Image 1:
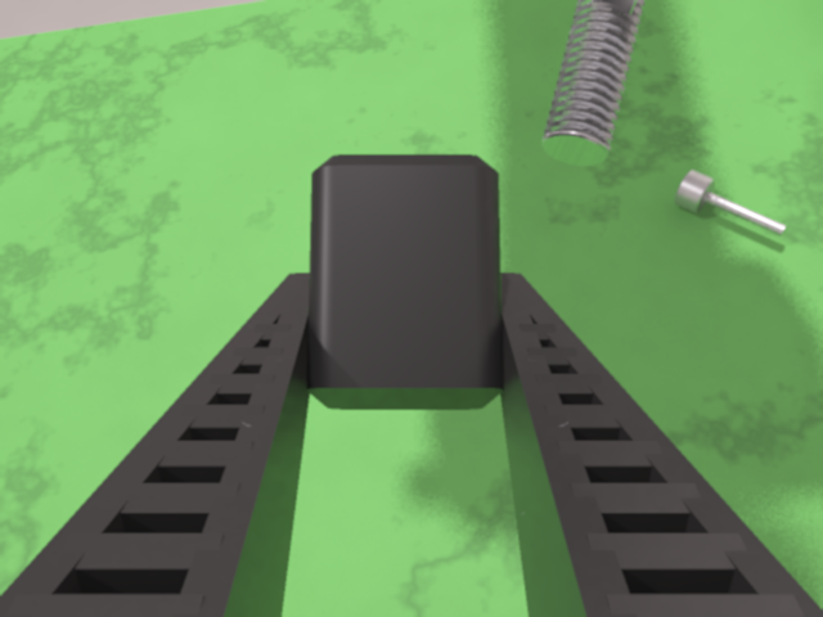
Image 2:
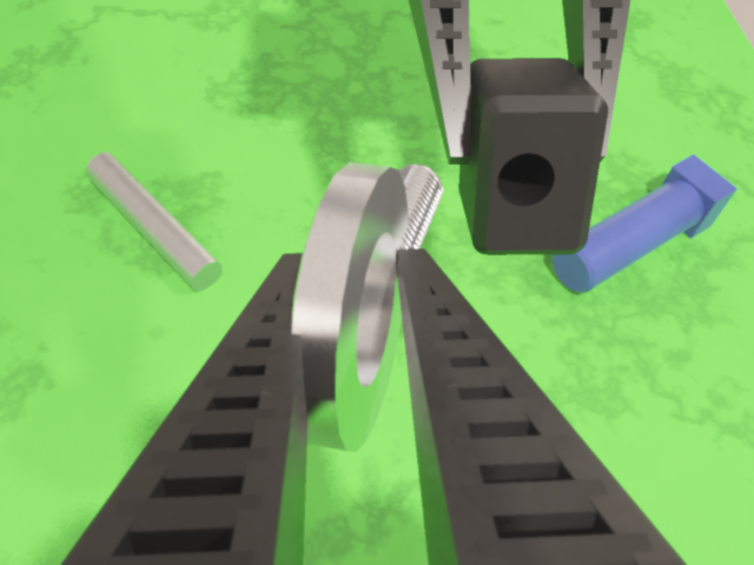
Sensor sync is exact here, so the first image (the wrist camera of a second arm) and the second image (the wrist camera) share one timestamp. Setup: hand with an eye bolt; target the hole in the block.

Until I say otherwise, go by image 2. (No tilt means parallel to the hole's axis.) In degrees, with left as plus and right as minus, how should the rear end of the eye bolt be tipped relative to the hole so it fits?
-15°
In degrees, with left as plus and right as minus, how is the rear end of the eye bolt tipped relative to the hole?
+15°
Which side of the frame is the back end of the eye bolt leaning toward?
Left
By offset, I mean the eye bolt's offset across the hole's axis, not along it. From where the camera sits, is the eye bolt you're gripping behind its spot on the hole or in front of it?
In front
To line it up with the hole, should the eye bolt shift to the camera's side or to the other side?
the other side
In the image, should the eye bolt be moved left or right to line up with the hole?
Right
